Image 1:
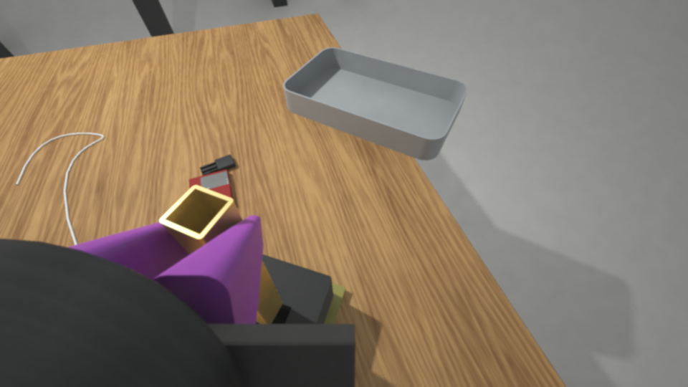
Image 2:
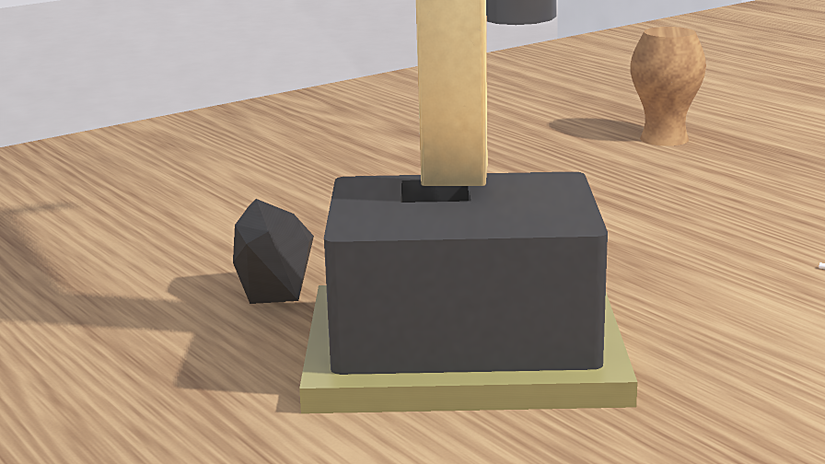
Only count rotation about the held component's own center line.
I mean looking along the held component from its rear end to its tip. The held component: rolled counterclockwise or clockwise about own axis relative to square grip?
Clockwise
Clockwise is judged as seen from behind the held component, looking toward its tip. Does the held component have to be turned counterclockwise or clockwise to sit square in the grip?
Counterclockwise
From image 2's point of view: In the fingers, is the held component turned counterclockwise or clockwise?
Clockwise
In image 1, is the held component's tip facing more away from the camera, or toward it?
Away
